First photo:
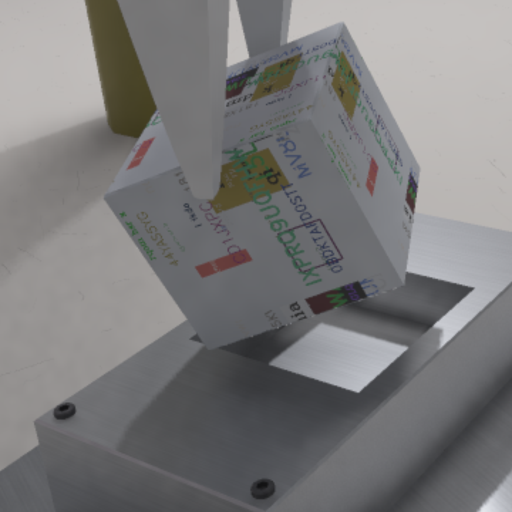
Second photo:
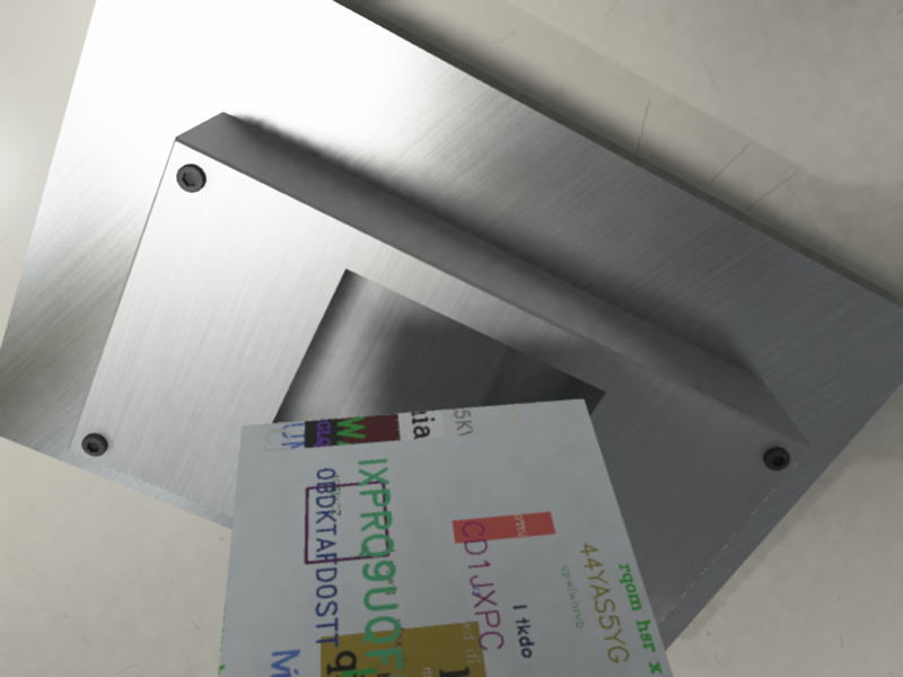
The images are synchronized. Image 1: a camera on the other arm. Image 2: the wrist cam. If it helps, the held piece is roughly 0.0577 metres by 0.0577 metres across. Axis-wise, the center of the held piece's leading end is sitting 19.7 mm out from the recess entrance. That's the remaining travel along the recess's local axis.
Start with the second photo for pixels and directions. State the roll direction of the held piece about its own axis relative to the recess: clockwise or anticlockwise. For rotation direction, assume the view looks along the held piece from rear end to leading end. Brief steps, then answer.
Across its leading end, its midline runs from (267, 518) to (562, 492)
Matched to the recess, that would run from (274, 477) to (540, 529)
So it's rolled about 27° anticlockwise
So: anticlockwise
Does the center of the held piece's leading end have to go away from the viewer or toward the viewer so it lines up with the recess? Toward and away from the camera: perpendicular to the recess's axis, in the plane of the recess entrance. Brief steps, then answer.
The second photo: leading end at (417, 505), recess at (416, 442)
The first photo: leading end at (321, 255), recess at (336, 312)
Let g be the gap along the axis, d the offset away from the second photo's camera, and s the offset to the right in the second photo
s ≈ 1.7 mm
In the second photo it looks 12.0 mm out along the axis: 0.55 g + 0.84 d - 0.01 s = 12.0
In the first photo it looks 16.6 mm out along the axis: 0.87 g + 0.17 d - 0.46 s = 16.6
Solving: g = 19.7 mm, d = 1.4 mm
So: toward
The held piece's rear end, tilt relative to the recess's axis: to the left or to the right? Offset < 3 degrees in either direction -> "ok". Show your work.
Leading end at (417, 505)
30 mm back along its center line: (433, 658)
If it were straight, that would be at (406, 622)
The difference has a component of 32.0 px to the right
At about 6.12 px/mm, that's 32.0 / 6.12 = 5.2 mm
Its rear end leans asin(5.2 / 30) = 10° that way, so its leading end points to the left
So: right
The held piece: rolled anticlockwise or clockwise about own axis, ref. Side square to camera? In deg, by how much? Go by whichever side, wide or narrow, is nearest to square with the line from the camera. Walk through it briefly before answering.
Across its leading end, its midline runs from (267, 518) to (562, 492)
Square to the camera, that would run from (269, 522) to (563, 488)
So it's rolled about 3° clockwise
So: clockwise, 3 degrees
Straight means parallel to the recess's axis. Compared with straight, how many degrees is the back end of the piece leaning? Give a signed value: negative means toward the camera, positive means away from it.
+19°
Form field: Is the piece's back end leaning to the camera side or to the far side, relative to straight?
The back end leans 19° to the far side.
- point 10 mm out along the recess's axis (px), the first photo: (332, 282)
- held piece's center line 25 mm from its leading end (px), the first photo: (280, 185)
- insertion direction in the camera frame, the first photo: [0.06, 0.93, 0.35]
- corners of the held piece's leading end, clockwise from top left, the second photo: (241, 423), (583, 396), (546, 565), (287, 590)
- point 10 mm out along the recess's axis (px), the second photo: (413, 469)
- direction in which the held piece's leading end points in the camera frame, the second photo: [-0.11, -0.70, 0.70]
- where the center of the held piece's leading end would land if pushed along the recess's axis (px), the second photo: (423, 449)
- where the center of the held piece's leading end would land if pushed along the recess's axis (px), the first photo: (329, 315)
